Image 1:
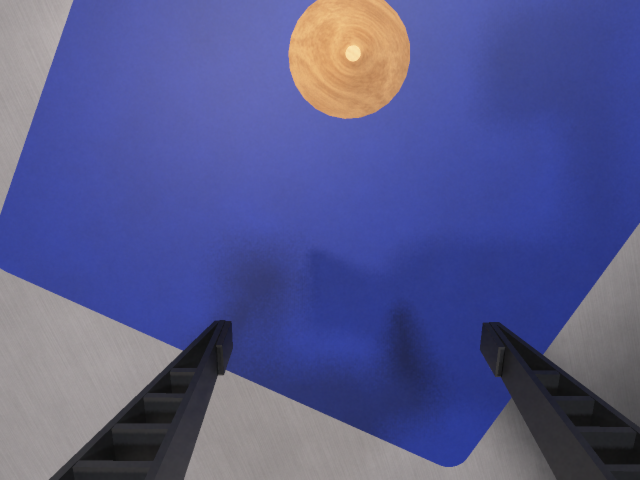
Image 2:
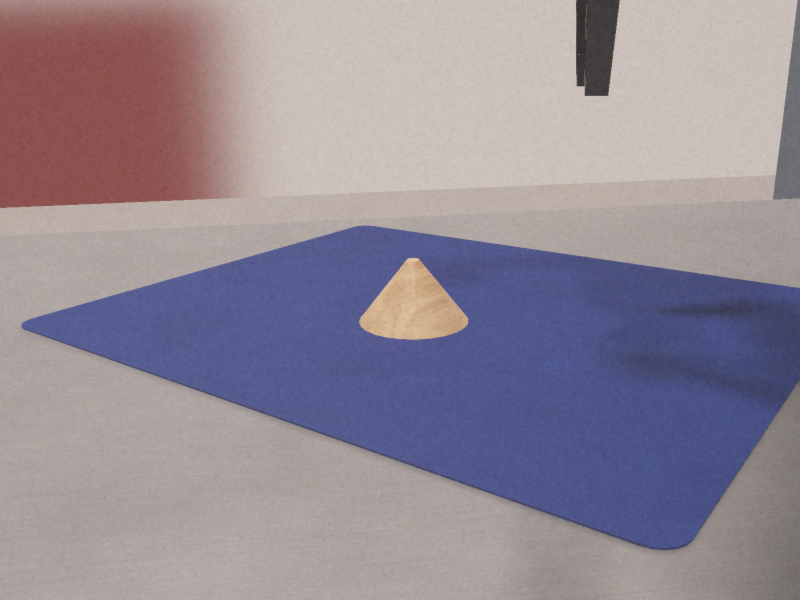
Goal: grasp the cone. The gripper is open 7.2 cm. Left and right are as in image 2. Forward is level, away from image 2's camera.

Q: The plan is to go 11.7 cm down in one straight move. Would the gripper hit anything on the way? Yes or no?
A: Yes
